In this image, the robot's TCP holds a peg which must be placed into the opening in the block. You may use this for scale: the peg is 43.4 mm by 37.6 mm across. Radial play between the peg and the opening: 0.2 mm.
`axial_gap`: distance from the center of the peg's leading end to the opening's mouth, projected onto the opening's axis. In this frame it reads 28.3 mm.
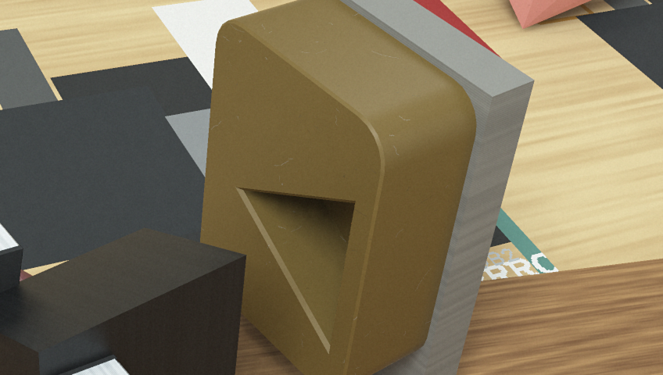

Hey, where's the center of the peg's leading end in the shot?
[206, 291]
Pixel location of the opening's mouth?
[304, 248]
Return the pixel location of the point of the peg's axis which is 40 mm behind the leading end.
[46, 368]
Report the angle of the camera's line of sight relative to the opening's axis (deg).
58°
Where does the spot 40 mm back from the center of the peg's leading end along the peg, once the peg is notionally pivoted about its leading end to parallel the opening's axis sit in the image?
[46, 362]
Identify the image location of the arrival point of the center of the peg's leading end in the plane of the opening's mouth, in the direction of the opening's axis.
[304, 248]
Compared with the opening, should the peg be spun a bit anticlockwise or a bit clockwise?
anticlockwise
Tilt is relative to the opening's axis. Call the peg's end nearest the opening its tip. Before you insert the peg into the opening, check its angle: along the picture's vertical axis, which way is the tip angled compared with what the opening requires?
Up
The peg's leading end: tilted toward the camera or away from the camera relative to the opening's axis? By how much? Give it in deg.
Toward, 2°
